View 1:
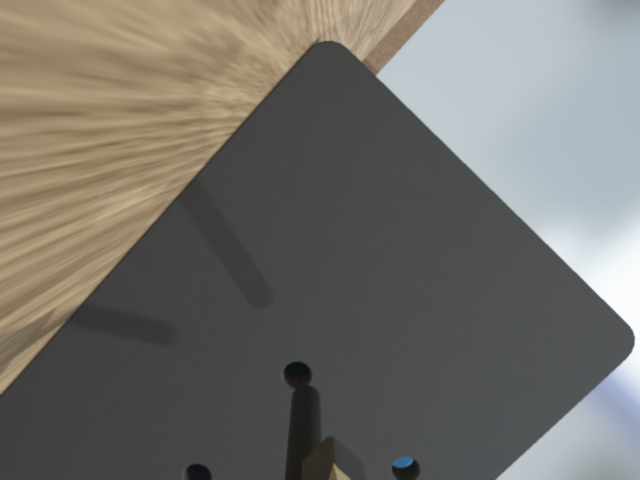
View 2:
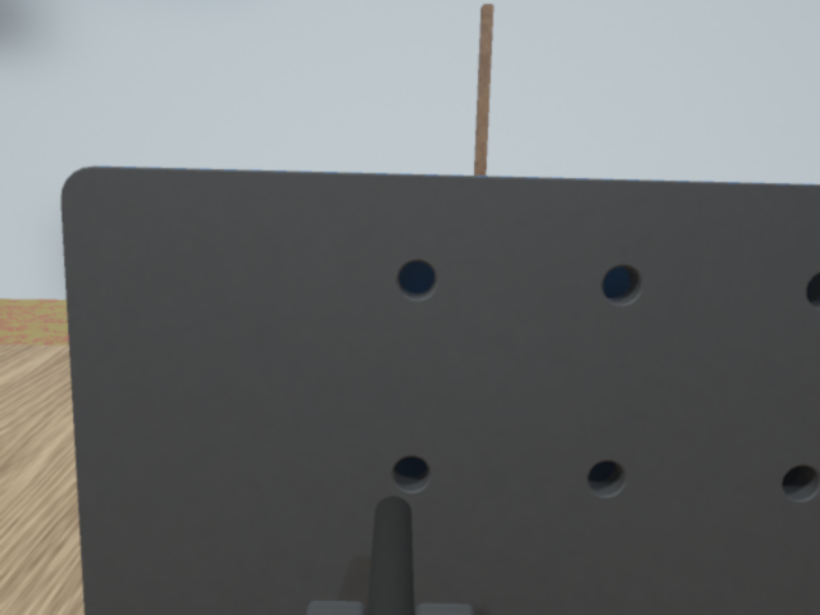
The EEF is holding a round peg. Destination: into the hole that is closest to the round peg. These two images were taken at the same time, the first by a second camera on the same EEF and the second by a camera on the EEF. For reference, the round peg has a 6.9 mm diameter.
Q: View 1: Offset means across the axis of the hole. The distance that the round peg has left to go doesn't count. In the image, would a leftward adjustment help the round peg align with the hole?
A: Yes

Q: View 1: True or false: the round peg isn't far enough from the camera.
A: True

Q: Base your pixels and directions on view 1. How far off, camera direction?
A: 2.6 mm too close to the camera.

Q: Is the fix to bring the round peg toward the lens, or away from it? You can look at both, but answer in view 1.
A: Away from the lens, 2.6 mm.
